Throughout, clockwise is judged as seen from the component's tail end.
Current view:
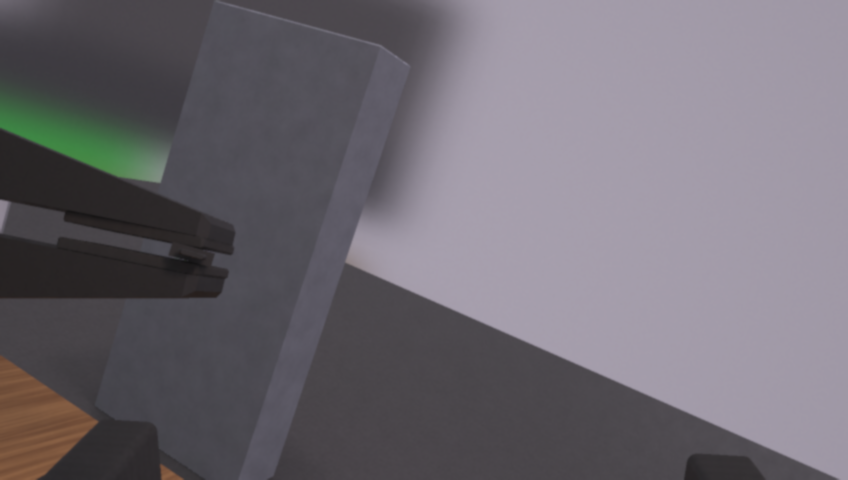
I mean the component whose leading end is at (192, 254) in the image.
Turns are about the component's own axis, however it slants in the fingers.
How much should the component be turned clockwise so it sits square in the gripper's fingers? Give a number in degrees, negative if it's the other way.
4
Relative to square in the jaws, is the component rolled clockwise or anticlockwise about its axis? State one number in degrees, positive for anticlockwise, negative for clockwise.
4
